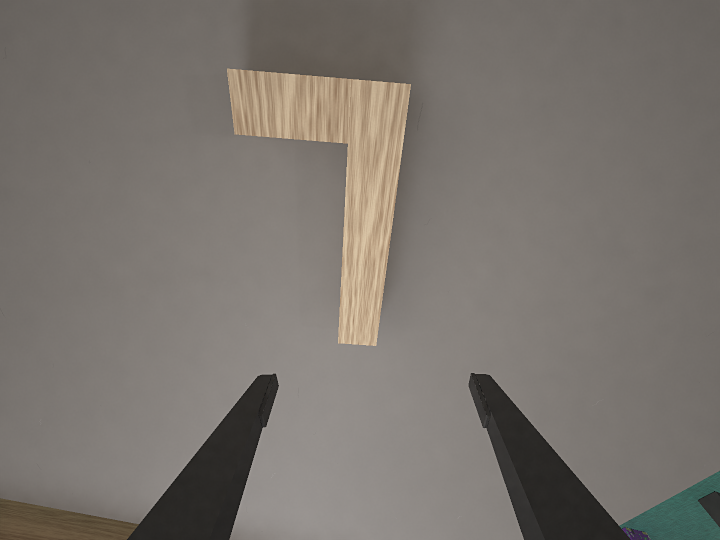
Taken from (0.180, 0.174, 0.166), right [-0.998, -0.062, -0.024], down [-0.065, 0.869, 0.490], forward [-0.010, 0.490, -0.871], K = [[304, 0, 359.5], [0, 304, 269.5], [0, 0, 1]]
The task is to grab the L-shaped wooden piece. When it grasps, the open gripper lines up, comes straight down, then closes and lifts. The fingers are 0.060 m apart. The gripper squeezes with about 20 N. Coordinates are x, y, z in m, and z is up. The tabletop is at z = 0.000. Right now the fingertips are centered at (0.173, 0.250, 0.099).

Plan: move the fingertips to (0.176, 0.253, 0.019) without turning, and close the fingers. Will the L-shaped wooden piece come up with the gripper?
Yes.

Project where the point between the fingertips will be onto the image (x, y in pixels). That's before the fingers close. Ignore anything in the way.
(365, 264)
